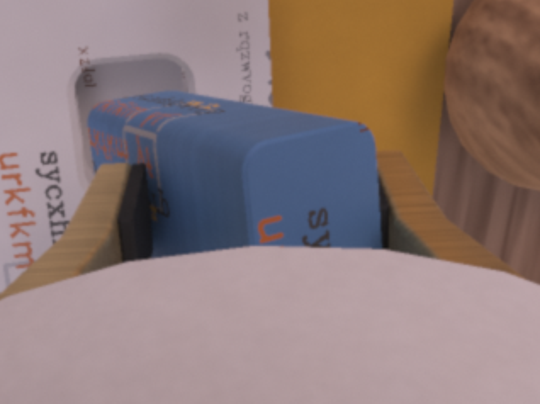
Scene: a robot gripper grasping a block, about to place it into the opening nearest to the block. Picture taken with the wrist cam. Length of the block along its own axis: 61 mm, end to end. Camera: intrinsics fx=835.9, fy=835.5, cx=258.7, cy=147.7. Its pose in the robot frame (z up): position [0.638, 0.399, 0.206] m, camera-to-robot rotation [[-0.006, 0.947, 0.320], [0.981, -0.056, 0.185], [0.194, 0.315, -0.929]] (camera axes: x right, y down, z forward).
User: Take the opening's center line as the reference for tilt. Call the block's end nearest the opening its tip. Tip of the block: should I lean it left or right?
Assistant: Right.
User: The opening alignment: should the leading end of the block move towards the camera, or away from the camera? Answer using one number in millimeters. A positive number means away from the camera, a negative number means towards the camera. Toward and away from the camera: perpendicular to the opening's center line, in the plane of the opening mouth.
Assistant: 3
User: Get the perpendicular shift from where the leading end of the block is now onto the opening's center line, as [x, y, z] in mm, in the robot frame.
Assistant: [2.6, -0.1, 0.0]
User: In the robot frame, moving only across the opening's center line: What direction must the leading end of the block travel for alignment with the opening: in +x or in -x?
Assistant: +x
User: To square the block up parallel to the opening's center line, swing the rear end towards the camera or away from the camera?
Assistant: away
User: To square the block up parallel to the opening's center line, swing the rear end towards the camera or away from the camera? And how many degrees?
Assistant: 6.5° away
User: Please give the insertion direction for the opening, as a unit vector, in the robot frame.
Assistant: [0.00, 0.00, -1.00]
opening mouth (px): [136, 129]
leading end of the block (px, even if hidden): [145, 163]
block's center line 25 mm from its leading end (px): [200, 185]
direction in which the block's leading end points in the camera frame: [-0.50, -0.13, 0.86]
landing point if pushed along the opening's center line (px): [136, 118]
